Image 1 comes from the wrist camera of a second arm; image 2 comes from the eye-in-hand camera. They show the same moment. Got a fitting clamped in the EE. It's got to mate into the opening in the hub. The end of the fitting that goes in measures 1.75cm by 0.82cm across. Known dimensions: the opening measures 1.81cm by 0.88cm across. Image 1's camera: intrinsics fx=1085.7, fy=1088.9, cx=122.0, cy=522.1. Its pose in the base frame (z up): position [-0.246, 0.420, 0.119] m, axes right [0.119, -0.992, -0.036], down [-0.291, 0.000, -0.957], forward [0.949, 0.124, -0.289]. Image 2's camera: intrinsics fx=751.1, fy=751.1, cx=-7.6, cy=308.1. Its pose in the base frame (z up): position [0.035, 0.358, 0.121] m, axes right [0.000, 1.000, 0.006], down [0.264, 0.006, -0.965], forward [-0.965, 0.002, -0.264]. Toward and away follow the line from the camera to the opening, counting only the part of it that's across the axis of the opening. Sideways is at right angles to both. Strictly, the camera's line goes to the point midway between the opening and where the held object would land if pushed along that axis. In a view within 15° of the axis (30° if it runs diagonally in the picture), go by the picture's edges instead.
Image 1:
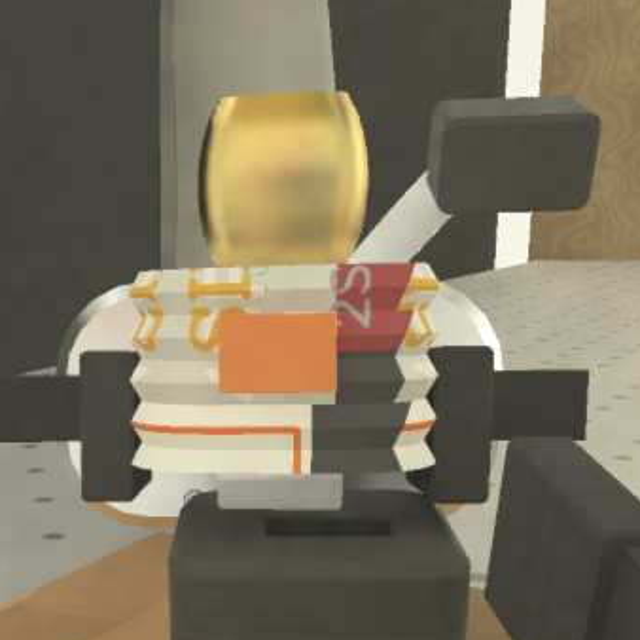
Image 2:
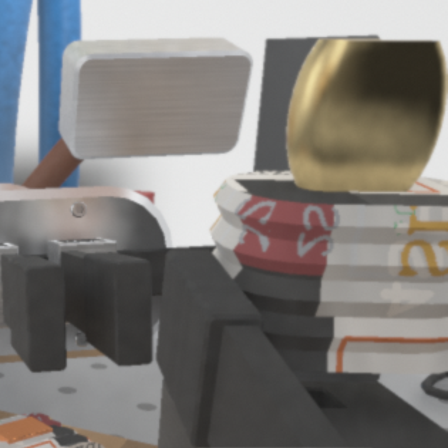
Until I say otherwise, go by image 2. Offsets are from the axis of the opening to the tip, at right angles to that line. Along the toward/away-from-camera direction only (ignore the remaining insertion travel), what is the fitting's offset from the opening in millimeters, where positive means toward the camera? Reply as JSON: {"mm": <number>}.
{"mm": -4.8}
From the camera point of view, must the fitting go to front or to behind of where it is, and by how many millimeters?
To front, 4.8 mm
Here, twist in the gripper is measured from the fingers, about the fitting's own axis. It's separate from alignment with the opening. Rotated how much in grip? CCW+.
-3°
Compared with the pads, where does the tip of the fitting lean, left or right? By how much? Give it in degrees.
0 degrees
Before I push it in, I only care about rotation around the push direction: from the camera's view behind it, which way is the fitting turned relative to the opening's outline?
Clockwise
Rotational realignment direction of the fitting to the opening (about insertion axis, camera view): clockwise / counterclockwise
counterclockwise
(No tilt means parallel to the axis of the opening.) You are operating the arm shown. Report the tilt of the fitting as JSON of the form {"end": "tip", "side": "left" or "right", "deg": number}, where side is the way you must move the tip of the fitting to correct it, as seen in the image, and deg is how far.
{"end": "tip", "side": "right", "deg": 2}
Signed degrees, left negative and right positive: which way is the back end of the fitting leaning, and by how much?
+2°
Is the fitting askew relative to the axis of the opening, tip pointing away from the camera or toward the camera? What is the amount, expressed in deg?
away, 5 degrees
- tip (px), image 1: (280, 504)
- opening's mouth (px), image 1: (327, 526)
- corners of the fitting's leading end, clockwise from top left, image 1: (225, 499), (338, 500), (338, 510), (220, 508)
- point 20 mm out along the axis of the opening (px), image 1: (330, 392)
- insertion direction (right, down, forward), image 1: [0.04, 0.96, 0.29]
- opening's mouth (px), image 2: (282, 396)
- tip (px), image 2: (318, 371)
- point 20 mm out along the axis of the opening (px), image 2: (294, 287)
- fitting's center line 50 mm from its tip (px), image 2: (371, 81)
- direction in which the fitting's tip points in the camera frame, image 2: [-0.01, 0.93, 0.36]
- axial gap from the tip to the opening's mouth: 4.0 mm
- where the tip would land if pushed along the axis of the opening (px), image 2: (316, 392)
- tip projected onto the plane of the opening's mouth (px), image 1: (280, 530)
